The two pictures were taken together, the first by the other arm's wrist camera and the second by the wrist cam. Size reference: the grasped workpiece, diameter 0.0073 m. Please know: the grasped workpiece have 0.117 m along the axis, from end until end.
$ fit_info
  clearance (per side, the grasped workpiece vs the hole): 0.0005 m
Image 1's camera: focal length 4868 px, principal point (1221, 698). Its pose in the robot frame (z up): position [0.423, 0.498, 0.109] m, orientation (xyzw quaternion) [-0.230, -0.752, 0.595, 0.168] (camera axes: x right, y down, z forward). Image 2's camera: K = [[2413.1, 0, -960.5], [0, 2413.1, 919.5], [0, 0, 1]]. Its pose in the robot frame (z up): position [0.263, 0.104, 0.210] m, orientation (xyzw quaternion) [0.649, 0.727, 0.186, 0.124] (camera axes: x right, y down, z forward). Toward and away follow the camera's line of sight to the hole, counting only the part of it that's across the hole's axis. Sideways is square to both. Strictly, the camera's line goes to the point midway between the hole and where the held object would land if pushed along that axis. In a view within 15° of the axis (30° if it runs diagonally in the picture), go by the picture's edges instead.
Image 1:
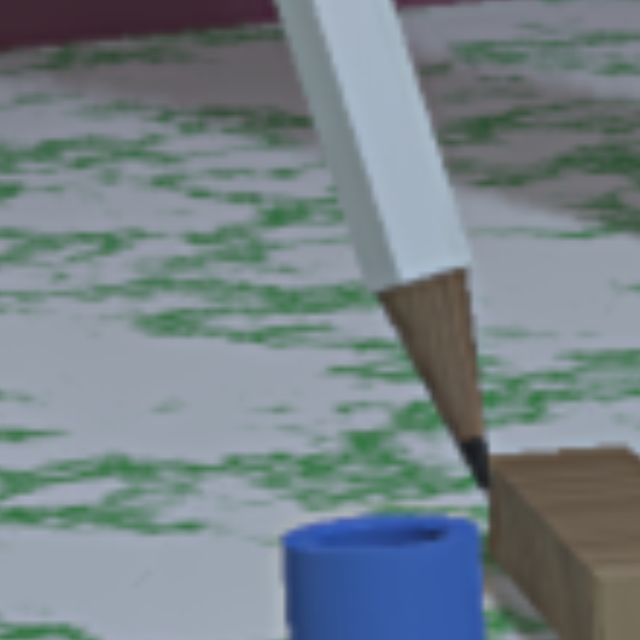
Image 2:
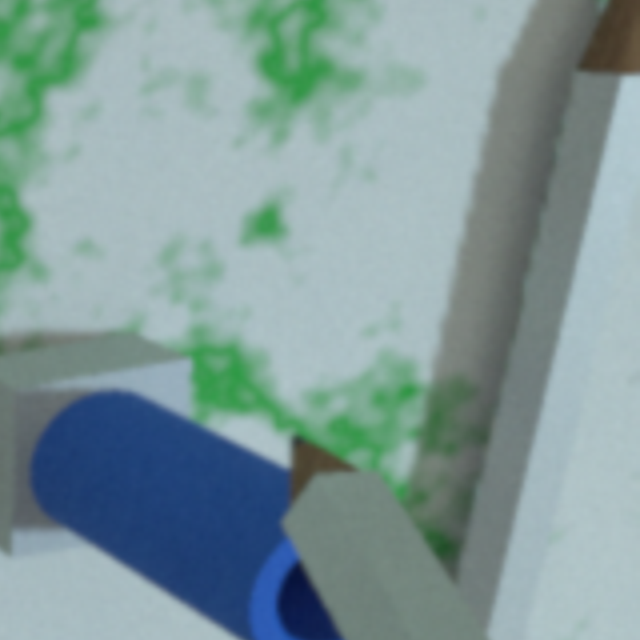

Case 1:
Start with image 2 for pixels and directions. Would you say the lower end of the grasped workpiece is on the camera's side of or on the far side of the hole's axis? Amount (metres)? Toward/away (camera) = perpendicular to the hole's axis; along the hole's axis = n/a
0.0102 m to the camera's side
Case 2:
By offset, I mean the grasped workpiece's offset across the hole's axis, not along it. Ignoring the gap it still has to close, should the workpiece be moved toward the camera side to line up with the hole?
No
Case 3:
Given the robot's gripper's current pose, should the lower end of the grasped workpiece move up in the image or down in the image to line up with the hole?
down
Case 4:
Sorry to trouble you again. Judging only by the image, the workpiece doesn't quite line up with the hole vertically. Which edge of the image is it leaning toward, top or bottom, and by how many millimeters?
Top, 7.9 mm
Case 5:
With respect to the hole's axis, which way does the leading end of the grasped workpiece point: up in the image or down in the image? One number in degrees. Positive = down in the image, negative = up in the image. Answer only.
-13
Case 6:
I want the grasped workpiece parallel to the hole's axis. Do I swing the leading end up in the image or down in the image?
down
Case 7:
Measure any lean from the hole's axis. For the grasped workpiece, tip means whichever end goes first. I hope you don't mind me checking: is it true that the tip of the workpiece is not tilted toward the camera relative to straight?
Yes
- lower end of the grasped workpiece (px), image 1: (486, 491)
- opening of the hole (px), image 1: (380, 533)
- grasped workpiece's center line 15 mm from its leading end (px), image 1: (418, 271)
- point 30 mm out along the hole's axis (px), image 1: (349, 59)
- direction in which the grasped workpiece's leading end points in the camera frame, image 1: [0.29, 0.95, 0.09]
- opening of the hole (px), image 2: (334, 593)
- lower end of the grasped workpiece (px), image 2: (295, 439)
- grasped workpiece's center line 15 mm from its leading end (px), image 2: (344, 520)
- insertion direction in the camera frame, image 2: [-0.06, -0.43, 0.90]
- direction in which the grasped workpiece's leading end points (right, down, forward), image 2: [0.22, -0.52, 0.83]
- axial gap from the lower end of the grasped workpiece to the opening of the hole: 0.0003 m
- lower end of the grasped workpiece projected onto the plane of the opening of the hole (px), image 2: (293, 438)
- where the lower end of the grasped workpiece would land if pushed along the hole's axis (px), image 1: (487, 495)
